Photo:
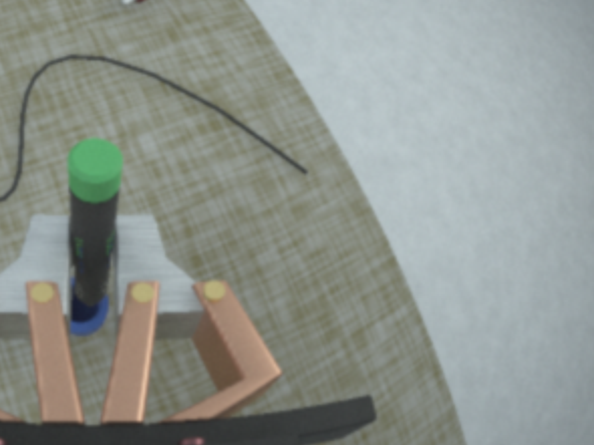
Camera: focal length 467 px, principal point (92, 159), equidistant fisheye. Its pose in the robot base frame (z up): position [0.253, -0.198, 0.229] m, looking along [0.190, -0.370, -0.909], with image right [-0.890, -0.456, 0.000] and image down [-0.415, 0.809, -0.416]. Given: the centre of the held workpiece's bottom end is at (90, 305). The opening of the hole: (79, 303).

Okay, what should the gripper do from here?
Swing the held workpiece's upper end 12° toward the bottom of the picture, pivoting on its leading end. Move the held workpiece 3.8 mm left and 1.3 mm toward the top of the picture. Then guide it straight in.
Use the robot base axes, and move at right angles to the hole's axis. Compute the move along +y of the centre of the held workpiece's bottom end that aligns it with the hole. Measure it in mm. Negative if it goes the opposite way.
0.6
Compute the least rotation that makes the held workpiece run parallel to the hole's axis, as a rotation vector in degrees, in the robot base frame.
[-11, -5, 0]
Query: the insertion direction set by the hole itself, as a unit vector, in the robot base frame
[0.00, 0.00, -1.00]
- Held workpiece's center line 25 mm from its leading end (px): (91, 280)
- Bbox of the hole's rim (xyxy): [60, 284, 99, 323]
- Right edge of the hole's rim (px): (99, 303)
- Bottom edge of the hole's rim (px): (79, 323)
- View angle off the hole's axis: 7°
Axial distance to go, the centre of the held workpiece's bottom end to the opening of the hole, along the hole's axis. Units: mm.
Can't tell exactly from nearly end-on: about 0 to 7 mm. A look from the side would help.
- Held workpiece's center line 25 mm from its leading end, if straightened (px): (90, 296)
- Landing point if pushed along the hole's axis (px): (90, 307)
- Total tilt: 12°
